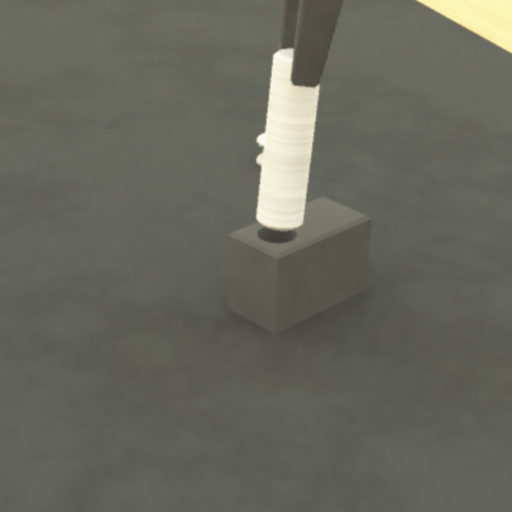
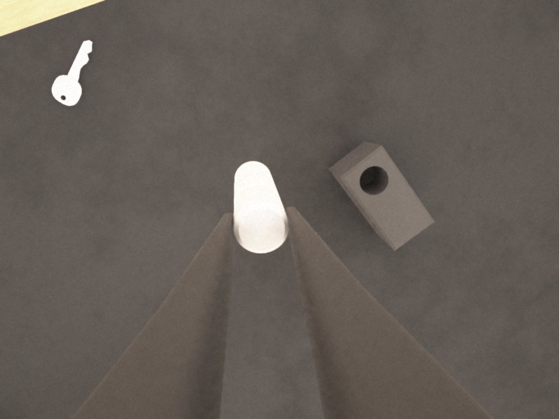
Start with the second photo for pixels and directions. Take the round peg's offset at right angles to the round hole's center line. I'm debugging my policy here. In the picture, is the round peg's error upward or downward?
Upward
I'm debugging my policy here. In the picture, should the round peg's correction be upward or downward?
Downward
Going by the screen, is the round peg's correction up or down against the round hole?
The correction is down on the screen.
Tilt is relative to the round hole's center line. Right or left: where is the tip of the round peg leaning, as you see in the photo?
left
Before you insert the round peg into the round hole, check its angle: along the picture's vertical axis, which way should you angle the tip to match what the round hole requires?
Down
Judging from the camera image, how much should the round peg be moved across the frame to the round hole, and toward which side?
85 mm toward the right
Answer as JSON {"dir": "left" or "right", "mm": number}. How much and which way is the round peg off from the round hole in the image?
{"dir": "left", "mm": 85}
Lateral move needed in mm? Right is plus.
85 mm
